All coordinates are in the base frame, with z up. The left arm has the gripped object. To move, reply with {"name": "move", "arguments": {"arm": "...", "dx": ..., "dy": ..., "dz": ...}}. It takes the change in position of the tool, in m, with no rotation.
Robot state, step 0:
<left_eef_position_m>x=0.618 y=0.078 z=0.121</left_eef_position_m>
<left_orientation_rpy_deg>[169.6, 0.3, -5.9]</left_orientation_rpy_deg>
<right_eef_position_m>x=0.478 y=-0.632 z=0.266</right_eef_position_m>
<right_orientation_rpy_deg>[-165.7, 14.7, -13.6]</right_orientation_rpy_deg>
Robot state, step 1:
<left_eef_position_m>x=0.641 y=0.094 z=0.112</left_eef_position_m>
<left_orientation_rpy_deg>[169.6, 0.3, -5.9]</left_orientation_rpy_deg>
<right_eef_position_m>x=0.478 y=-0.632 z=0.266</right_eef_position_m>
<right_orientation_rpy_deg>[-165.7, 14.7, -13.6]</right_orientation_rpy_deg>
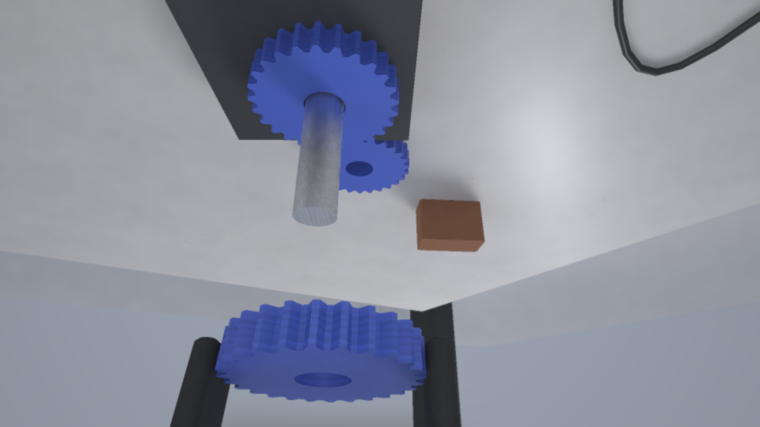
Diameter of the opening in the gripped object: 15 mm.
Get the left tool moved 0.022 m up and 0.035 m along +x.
{"name": "move", "arguments": {"arm": "left", "dx": 0.035, "dy": 0.000, "dz": 0.022}}

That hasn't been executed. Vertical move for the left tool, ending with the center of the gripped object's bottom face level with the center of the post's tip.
{"name": "move", "arguments": {"arm": "left", "dx": 0.000, "dy": 0.000, "dz": -0.036}}
